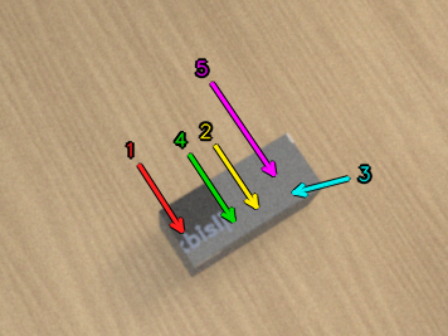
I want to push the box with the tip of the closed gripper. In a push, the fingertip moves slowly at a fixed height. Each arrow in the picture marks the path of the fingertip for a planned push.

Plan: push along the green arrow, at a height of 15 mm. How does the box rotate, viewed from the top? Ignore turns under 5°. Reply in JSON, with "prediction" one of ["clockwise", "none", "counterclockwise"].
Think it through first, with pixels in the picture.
The push goes from [190, 155] to [233, 220].
In the picture, it goes mostly down.
The center of mass is at [237, 207].
The push's line passes left of the center of mass.
Pushing down, left of the center of mass, turns it counterclockwise.
Answer: {"prediction": "counterclockwise"}
